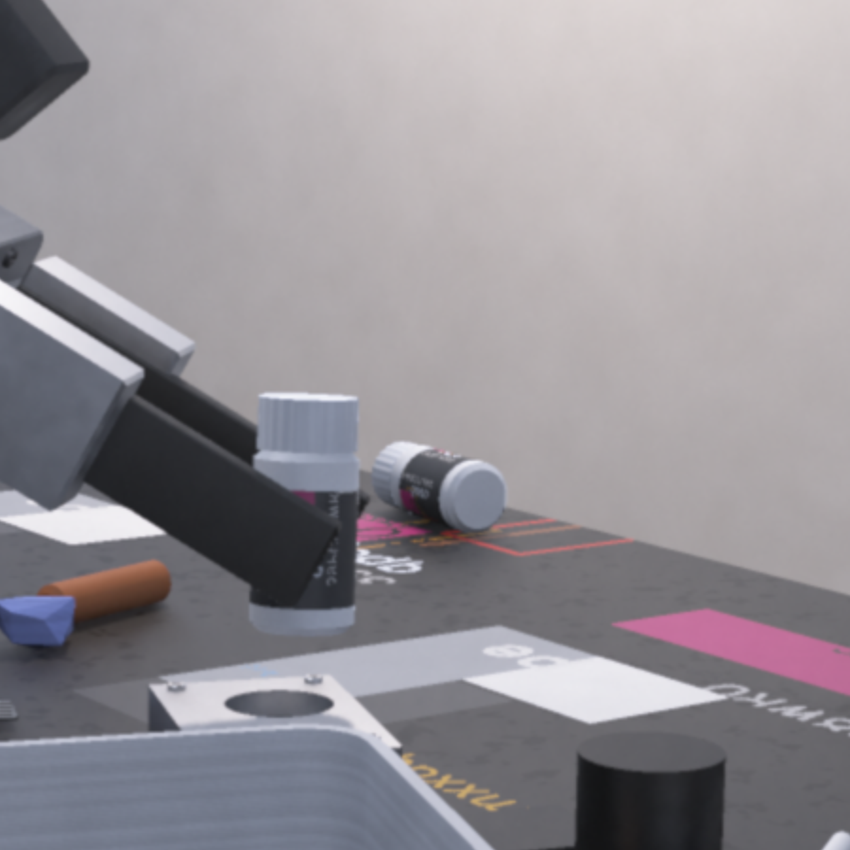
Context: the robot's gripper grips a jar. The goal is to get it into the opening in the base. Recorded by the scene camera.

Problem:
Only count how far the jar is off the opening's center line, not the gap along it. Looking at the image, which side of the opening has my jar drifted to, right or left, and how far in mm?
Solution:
Right, 4.9 mm

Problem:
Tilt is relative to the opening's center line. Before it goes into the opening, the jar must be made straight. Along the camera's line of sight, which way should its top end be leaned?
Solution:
Toward the camera

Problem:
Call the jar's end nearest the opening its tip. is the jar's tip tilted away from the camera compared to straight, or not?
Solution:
no

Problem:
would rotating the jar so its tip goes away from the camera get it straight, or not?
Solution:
yes
